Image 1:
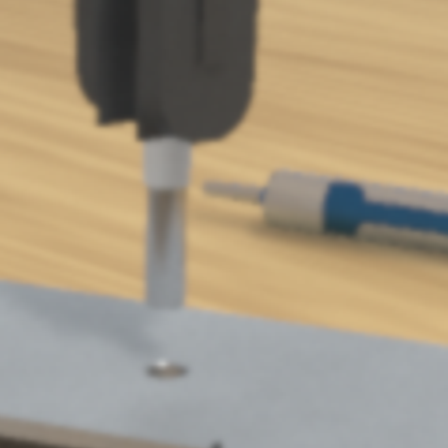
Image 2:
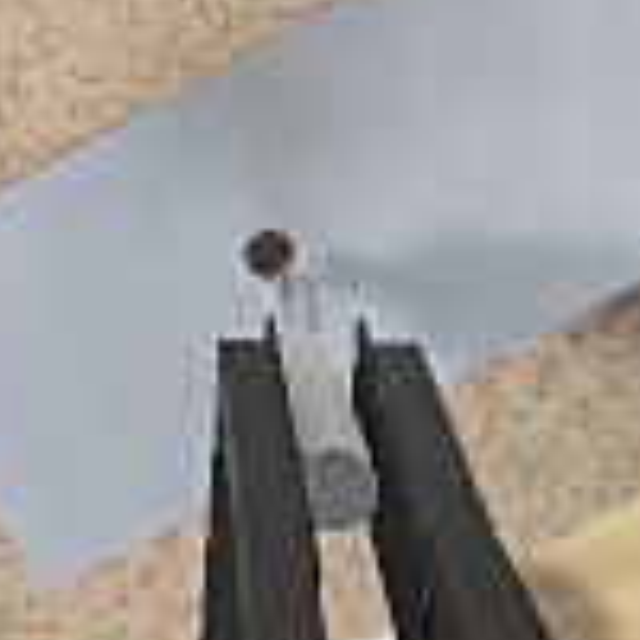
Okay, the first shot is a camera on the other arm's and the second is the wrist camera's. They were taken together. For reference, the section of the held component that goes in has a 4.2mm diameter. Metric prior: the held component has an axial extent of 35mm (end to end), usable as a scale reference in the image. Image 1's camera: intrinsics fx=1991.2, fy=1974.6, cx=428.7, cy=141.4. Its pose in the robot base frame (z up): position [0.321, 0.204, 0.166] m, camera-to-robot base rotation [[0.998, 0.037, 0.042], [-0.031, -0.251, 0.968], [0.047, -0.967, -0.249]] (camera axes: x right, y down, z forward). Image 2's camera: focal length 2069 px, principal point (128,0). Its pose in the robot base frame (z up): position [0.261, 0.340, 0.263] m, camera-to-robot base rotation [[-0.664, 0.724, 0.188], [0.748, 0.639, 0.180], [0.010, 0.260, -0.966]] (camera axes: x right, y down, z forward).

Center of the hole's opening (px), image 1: (166,369)
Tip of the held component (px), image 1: (165,304)
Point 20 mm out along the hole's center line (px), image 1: (168,185)
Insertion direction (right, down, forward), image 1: [-0.05, 0.97, 0.25]
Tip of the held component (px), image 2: (290,292)
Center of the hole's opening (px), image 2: (270,255)
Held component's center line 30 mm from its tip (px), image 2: (325,456)
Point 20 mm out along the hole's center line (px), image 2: (289,350)
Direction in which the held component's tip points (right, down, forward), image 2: [-0.01, -0.26, 0.97]
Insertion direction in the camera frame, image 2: [-0.01, -0.26, 0.97]
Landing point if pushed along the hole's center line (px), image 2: (283,262)
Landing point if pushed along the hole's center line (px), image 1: (164,365)

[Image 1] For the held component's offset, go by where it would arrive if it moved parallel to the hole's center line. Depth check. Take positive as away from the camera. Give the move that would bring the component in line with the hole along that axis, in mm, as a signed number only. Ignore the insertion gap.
-1
